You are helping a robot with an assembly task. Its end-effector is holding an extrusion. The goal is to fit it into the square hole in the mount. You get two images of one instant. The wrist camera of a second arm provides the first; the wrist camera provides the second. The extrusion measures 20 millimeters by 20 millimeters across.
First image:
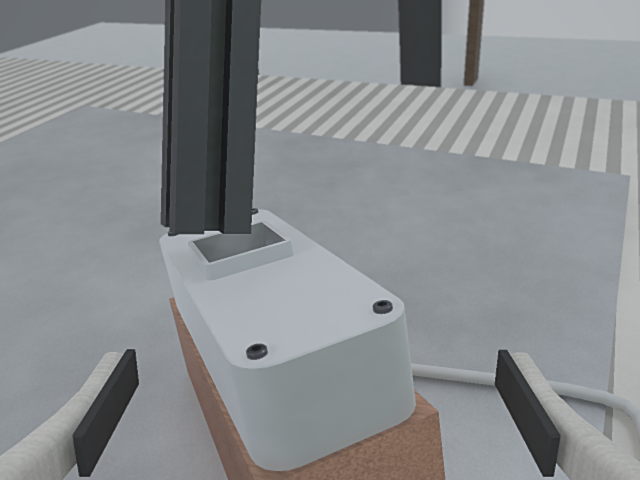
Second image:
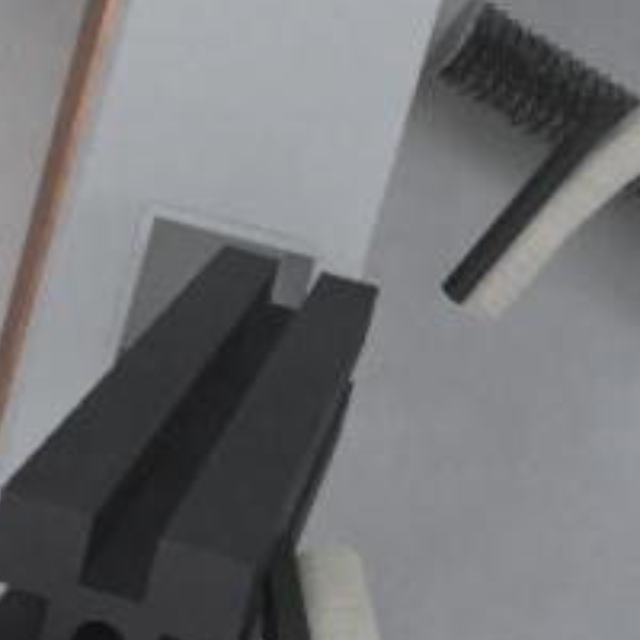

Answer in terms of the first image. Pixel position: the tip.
(204, 228)

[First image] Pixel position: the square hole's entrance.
(237, 240)

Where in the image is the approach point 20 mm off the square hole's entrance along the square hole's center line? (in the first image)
(222, 172)

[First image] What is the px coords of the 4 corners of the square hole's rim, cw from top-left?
(192, 241), (261, 222), (286, 240), (209, 262)

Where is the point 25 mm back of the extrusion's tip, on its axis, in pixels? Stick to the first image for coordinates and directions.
(207, 136)

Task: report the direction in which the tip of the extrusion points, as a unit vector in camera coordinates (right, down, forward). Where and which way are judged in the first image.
[-0.06, 0.99, 0.14]

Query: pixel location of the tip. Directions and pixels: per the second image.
(282, 340)

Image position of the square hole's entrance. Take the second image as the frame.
(213, 317)

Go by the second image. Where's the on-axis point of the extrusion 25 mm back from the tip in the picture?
(249, 395)

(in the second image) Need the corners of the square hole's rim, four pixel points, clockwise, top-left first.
(155, 215), (316, 258), (270, 416), (110, 375)

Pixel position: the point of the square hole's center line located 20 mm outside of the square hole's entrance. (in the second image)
(232, 352)

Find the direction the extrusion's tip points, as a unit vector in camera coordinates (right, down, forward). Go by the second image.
[0.23, -0.17, 0.96]

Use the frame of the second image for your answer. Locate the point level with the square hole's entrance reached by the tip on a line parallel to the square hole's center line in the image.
(275, 330)

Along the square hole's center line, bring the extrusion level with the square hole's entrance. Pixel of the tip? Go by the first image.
(209, 249)

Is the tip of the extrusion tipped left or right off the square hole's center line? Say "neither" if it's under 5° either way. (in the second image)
Right

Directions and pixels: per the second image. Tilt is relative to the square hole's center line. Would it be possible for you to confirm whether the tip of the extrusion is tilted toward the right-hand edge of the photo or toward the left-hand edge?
It is tilted toward the right-hand edge.

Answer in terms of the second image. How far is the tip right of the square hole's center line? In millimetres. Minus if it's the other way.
8.1

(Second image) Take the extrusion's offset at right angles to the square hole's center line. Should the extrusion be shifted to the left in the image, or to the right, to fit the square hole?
It should be shifted to the left.

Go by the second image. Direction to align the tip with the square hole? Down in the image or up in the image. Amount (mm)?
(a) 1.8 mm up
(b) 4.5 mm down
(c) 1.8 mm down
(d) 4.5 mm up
a

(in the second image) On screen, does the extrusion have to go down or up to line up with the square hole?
Up

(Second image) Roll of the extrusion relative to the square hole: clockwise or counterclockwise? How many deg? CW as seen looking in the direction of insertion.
2.4° counterclockwise

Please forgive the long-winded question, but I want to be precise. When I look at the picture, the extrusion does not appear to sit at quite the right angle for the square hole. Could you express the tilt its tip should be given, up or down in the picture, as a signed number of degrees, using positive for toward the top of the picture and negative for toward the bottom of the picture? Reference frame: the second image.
-1.7°
